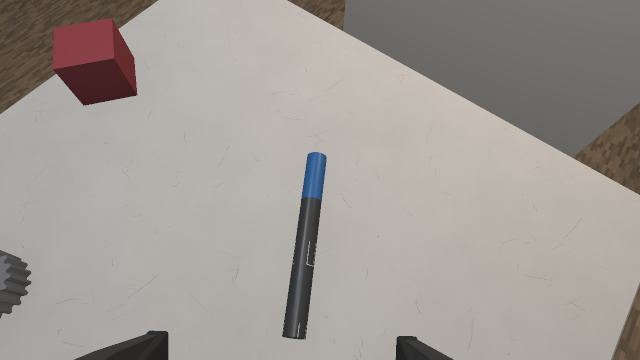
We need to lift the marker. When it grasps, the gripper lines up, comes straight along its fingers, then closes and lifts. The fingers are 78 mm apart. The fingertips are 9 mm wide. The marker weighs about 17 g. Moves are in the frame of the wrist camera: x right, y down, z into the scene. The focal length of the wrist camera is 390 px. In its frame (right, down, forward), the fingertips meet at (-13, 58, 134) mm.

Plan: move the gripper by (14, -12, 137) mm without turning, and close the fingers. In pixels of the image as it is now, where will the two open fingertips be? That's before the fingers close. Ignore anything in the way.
(265, 244) and (377, 247)

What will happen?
The fingers miss it, and close on air.

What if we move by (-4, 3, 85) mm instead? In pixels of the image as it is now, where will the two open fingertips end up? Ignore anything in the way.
(220, 286) and (359, 290)

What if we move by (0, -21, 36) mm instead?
(201, 262) and (379, 266)

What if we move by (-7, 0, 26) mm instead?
(176, 320) and (366, 324)

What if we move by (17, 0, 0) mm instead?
(217, 347) and (443, 351)
